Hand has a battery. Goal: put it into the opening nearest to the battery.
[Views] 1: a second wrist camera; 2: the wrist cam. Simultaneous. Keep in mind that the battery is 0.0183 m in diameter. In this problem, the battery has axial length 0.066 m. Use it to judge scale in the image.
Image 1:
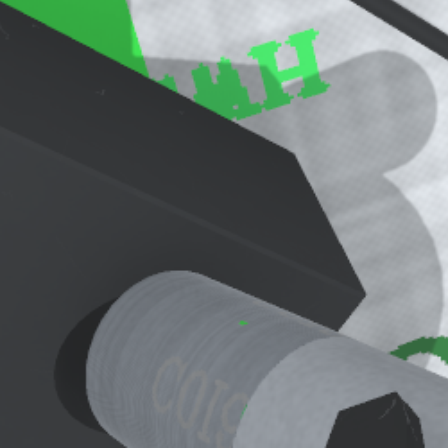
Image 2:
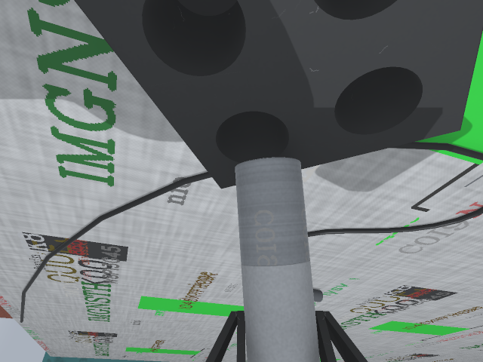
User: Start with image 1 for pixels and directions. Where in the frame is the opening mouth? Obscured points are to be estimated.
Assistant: (148, 364)
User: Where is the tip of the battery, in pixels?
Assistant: (164, 357)
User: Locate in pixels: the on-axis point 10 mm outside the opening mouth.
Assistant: (162, 430)
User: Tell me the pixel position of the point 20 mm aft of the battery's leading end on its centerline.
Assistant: (275, 419)
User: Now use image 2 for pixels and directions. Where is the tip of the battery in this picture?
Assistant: (267, 164)
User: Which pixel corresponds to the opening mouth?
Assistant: (252, 140)
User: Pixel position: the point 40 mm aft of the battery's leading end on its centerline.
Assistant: (279, 314)
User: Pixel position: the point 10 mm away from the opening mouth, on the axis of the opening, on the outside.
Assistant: (253, 167)
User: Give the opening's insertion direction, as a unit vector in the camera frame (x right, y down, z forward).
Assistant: [0.00, -0.79, 0.61]
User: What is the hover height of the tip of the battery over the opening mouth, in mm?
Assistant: 5.6 mm
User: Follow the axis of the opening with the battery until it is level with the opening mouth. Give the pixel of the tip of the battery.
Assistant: (266, 149)
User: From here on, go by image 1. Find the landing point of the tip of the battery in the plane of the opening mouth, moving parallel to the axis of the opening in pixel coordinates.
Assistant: (156, 322)
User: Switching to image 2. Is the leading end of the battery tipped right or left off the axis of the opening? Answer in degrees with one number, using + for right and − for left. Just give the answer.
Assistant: -1
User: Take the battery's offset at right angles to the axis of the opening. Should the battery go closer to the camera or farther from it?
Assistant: Closer
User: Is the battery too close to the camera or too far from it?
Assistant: Too far
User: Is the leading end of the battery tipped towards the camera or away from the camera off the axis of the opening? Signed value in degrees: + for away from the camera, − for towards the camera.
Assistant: -29
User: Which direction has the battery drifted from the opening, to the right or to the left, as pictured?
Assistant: It has drifted to the right.
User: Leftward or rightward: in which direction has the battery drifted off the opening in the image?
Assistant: Rightward
